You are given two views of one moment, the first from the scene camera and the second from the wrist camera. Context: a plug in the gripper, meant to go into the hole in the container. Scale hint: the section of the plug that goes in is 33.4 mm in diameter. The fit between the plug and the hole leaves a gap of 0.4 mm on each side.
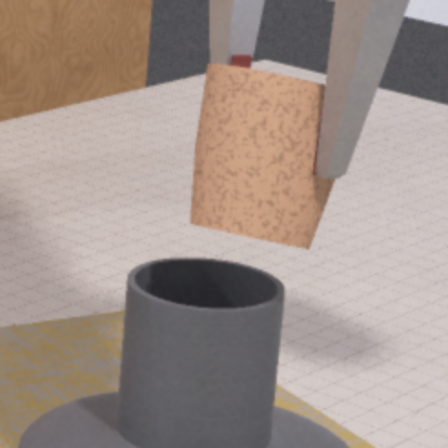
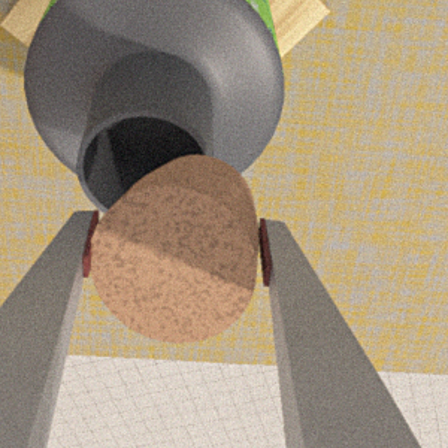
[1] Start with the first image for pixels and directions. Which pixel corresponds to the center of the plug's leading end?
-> (249, 236)
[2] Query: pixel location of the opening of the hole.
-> (206, 283)
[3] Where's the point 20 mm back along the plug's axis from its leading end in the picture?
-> (267, 151)
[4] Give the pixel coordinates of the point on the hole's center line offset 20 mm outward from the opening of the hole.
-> (213, 203)
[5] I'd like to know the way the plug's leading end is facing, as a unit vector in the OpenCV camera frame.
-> [-0.21, 0.98, 0.01]
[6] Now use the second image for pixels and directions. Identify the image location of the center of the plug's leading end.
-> (199, 207)
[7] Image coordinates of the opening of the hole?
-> (145, 171)
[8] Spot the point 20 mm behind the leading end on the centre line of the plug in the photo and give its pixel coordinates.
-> (185, 237)
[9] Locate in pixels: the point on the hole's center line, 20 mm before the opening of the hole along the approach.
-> (140, 215)
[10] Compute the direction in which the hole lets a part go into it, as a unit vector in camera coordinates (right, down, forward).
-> [0.01, -0.56, 0.83]
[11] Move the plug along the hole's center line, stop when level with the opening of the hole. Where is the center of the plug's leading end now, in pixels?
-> (199, 172)
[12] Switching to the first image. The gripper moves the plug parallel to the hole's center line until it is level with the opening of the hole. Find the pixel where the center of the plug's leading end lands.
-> (243, 303)
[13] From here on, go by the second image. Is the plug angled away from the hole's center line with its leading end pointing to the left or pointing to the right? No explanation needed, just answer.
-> Right
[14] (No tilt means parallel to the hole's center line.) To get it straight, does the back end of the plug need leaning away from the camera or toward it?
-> Away from the camera
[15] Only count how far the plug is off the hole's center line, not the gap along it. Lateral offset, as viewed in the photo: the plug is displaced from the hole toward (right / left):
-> Right
